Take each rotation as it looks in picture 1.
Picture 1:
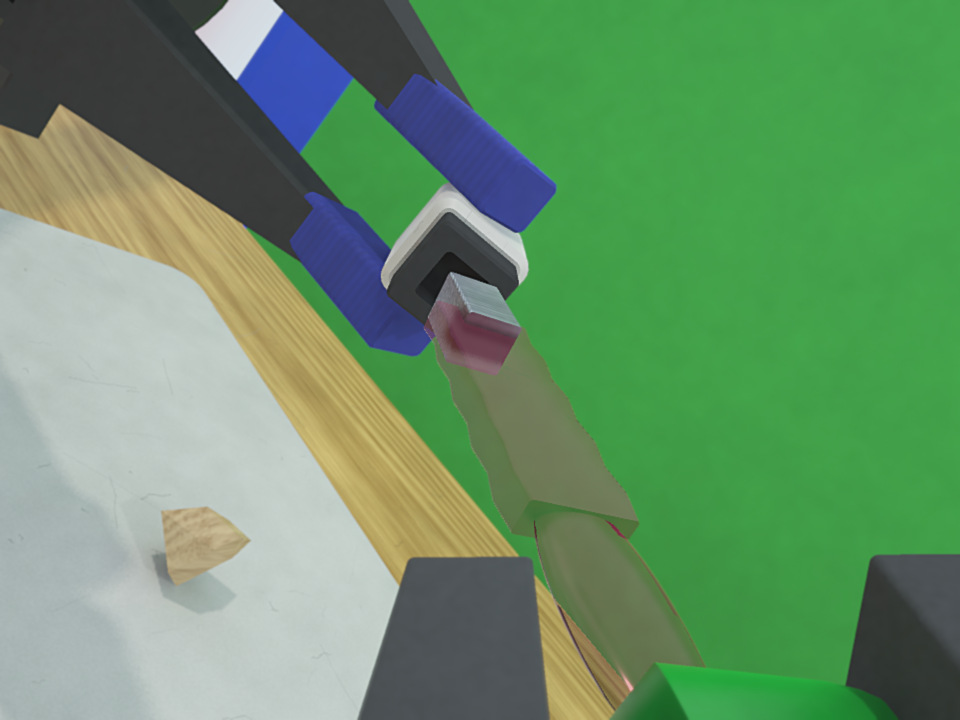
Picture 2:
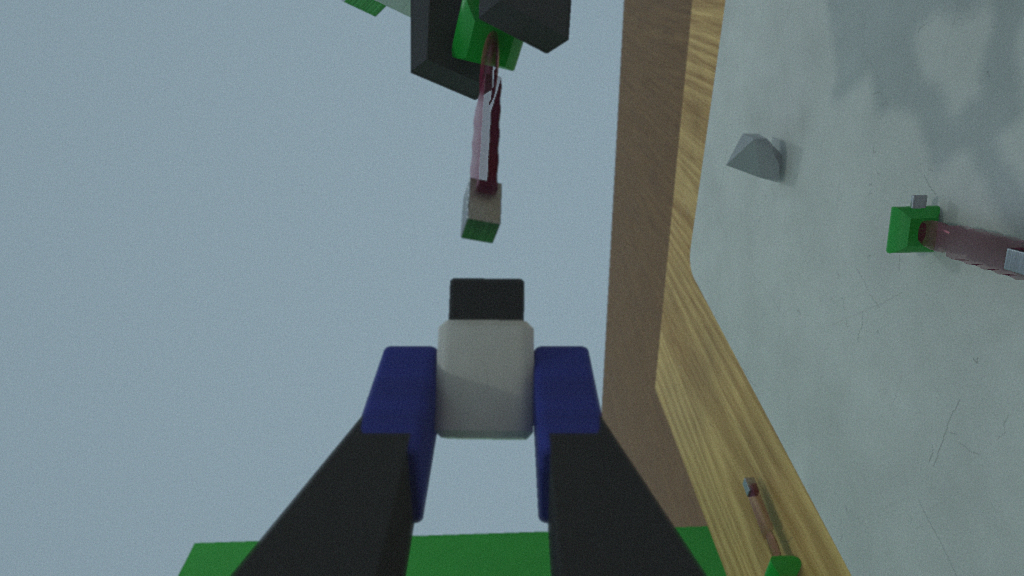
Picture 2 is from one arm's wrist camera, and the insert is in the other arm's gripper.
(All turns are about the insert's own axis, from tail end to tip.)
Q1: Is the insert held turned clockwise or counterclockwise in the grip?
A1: Clockwise
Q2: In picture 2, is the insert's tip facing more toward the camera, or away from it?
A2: Toward
